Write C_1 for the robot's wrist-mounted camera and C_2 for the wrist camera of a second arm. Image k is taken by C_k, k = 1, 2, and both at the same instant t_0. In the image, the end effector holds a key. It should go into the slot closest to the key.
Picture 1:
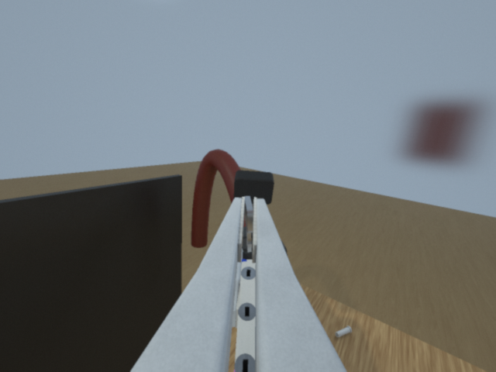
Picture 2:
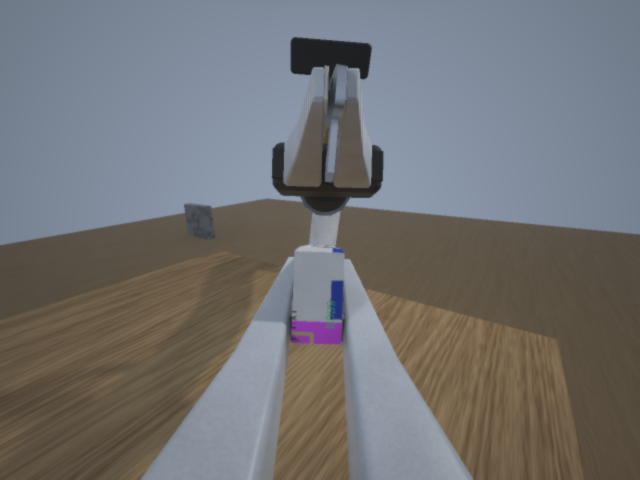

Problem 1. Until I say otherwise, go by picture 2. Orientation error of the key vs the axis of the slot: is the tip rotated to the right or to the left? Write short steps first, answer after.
Tip at [328, 181]
30 mm back along its center line: [334, 108]
If it were straight, that would be at [331, 107]
The difference has a component of 3.3 px to the right
At about 2.47 px/mm, that's 3.3 / 2.47 = 1.3 mm
Its rear end leans asin(1.3 / 30) = 2° that way, so its tip points to the left
Answer: Left
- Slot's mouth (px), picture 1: [248, 273]
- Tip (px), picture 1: [249, 251]
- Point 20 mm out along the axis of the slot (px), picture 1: [249, 255]
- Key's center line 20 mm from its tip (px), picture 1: [248, 230]
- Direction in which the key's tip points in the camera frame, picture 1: [0.02, 0.86, 0.52]
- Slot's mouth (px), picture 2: [326, 247]
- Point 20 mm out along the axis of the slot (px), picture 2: [328, 197]
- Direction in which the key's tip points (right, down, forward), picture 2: [-0.08, 1.00, -0.01]
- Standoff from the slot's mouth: 26.6 mm
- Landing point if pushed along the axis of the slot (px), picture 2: [326, 247]
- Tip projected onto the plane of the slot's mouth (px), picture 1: [248, 274]
